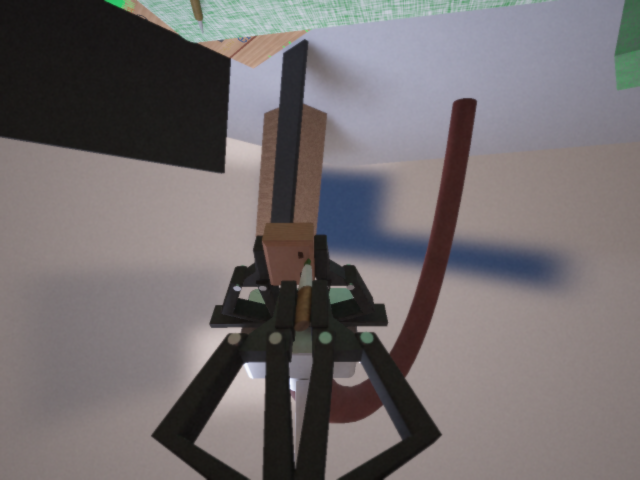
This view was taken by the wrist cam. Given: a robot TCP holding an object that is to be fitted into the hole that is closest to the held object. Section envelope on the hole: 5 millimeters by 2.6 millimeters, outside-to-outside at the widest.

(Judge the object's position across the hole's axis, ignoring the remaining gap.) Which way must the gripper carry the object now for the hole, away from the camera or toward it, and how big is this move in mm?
Toward the camera, 3.0 mm.
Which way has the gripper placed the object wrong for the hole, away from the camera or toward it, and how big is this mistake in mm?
Away from the camera, 3.0 mm.
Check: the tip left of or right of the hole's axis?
right
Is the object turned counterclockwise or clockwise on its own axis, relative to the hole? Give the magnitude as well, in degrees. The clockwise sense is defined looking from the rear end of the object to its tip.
Can't tell exactly from this view: probably between 39° clockwise and 2° clockwise. I'd look again from closer, or from another side.
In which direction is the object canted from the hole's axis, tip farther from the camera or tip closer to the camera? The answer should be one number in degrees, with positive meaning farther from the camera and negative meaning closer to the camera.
1
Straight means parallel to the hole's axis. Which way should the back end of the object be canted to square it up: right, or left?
It should be canted right.
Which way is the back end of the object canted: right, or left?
It's canted left.
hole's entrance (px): (300, 255)
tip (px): (307, 260)
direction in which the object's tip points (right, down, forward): [0.03, -0.64, 0.77]
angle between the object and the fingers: 2°
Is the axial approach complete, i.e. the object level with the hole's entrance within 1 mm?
yes
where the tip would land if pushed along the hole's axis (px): (307, 259)
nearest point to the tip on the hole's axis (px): (300, 255)
